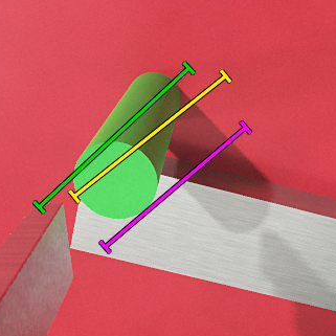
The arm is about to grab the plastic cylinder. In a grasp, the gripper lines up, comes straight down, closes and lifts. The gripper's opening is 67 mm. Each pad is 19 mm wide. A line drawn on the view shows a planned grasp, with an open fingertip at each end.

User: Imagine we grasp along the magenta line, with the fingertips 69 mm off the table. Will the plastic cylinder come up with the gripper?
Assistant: No
